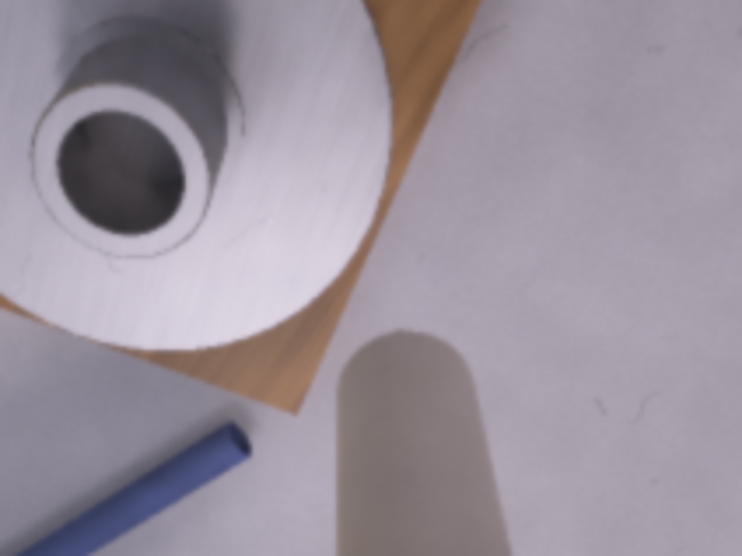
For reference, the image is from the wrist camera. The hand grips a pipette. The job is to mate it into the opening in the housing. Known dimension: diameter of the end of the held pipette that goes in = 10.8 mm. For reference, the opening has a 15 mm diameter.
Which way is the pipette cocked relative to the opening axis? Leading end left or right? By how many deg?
Left, 1.1°
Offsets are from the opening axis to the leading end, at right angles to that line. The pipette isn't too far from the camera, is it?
Yes, it is.
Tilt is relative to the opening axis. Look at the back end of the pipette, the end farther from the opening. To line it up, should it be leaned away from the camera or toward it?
Away
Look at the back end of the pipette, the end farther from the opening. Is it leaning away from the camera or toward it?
Toward it
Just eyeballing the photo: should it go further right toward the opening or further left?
It should go further left.
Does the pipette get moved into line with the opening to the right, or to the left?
left
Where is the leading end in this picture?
x=399, y=336
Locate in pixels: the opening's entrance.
x=121, y=175
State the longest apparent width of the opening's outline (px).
136 px
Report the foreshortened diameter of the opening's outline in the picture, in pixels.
117 px
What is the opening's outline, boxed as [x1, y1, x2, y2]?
[57, 110, 185, 235]
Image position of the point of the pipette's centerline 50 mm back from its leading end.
x=422, y=551
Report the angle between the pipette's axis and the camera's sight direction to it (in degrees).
23.1°
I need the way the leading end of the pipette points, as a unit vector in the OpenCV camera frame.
[-0.04, -0.57, 0.82]
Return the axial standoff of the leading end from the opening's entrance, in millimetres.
2.4 mm
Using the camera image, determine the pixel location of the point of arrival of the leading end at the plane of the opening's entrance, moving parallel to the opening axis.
x=399, y=327
